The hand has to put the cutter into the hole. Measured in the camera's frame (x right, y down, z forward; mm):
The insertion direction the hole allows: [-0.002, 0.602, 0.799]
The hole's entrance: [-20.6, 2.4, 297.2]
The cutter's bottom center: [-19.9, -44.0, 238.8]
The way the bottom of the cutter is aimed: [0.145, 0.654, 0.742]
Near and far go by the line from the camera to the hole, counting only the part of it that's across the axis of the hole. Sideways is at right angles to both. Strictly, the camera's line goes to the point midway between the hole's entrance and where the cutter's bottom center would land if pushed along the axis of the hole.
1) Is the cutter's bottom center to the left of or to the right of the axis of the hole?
right

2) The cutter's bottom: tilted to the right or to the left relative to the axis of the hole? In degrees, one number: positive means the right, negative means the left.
+8

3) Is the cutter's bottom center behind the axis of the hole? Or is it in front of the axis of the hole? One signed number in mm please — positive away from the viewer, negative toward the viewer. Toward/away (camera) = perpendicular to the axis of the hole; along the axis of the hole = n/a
+2

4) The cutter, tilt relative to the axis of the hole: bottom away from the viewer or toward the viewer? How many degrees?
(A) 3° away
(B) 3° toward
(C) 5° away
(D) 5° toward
D
